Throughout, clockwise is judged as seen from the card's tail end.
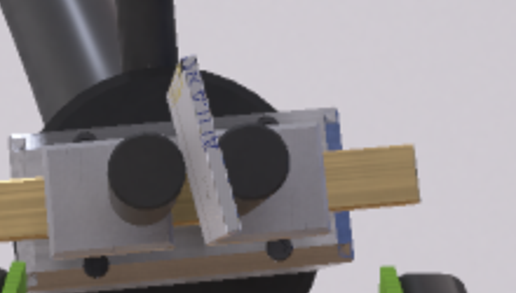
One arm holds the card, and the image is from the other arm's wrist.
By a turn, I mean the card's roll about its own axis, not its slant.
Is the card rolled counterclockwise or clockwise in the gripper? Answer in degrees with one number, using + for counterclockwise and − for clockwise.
-9

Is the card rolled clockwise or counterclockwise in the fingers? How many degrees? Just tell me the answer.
9° clockwise
